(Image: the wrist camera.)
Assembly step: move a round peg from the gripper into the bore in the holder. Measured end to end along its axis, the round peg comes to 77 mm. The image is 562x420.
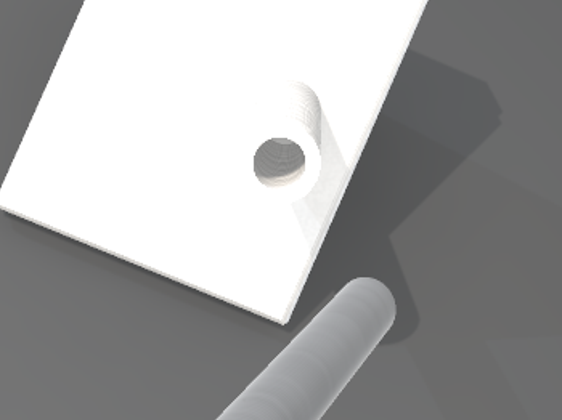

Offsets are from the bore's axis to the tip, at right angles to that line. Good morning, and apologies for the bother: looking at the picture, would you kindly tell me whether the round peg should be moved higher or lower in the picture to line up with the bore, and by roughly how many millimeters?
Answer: Higher, by 7 mm
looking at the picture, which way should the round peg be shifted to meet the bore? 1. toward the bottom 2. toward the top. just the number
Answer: 2
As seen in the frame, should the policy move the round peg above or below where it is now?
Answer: Above
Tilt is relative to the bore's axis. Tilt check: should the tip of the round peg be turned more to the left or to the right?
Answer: left
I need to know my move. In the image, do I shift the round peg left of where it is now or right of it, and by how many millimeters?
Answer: Left of it, 12 mm
